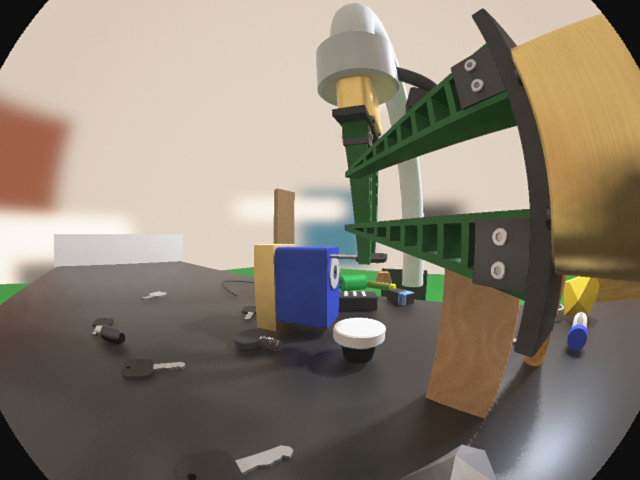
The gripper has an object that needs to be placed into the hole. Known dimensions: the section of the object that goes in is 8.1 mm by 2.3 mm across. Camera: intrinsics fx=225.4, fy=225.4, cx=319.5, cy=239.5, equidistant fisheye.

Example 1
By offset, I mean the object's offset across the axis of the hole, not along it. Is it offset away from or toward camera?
Toward

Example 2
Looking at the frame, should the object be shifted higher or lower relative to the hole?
Lower

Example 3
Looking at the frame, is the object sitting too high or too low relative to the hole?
Too high

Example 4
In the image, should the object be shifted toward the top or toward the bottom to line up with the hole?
Toward the bottom
